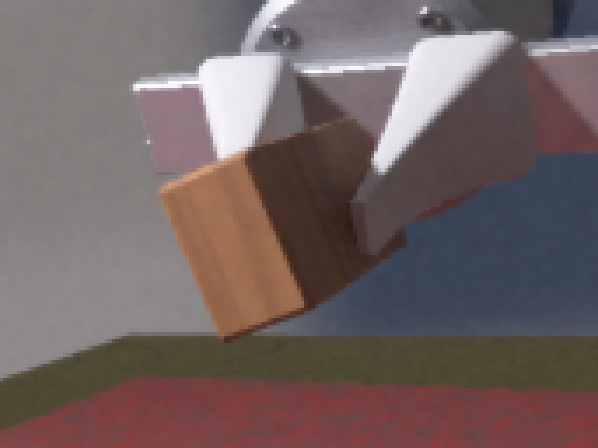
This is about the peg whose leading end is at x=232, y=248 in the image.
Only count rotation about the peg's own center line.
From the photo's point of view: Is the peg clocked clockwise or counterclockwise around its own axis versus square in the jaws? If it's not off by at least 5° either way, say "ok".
counterclockwise
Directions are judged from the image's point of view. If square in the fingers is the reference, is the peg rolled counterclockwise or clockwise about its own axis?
counterclockwise
